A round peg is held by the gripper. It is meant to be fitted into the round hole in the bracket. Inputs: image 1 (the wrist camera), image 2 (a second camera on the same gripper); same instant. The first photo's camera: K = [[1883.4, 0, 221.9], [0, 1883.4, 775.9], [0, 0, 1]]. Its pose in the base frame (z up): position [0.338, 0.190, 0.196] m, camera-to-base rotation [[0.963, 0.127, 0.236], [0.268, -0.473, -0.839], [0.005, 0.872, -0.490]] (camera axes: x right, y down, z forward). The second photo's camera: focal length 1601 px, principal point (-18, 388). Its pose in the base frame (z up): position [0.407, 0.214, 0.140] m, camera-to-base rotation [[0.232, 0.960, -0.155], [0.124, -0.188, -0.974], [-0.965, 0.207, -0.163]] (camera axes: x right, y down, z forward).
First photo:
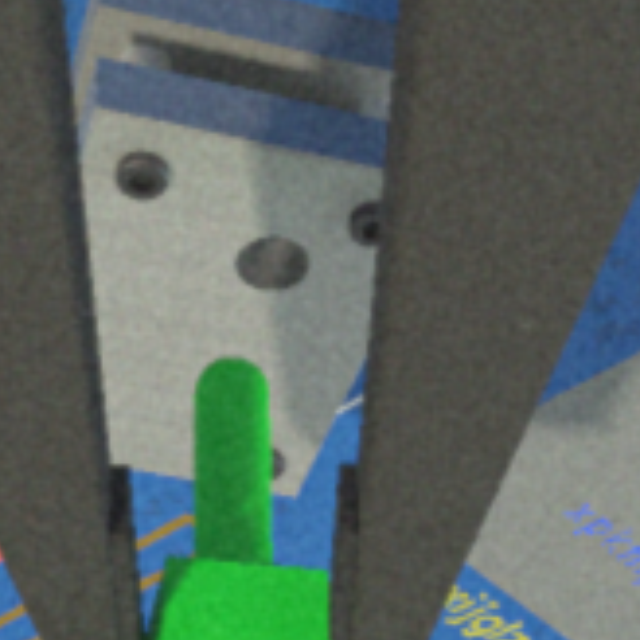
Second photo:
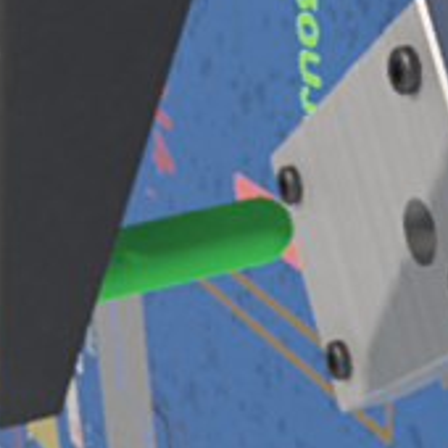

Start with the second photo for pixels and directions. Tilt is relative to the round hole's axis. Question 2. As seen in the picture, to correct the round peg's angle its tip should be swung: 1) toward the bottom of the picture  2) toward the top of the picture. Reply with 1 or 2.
1

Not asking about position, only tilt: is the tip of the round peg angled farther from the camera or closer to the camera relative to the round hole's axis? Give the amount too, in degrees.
closer, 3.4°

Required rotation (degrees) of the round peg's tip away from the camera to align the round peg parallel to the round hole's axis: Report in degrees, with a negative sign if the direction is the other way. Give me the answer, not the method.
3.4

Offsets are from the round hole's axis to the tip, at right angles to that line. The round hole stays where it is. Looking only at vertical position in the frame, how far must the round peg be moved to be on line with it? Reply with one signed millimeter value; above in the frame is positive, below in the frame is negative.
-3.6 mm

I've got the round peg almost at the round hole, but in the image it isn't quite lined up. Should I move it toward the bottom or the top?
bottom

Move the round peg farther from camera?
No
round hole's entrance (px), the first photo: (272, 264)
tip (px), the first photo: (231, 364)
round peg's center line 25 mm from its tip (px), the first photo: (233, 604)
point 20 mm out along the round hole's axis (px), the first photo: (276, 431)
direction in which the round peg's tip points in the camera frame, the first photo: [0.00, -0.90, 0.43]
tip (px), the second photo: (290, 222)
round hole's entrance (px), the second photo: (419, 232)
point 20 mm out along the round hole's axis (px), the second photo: (231, 271)
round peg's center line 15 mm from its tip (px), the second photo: (146, 256)
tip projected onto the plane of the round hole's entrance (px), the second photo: (406, 198)
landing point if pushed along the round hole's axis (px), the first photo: (230, 262)
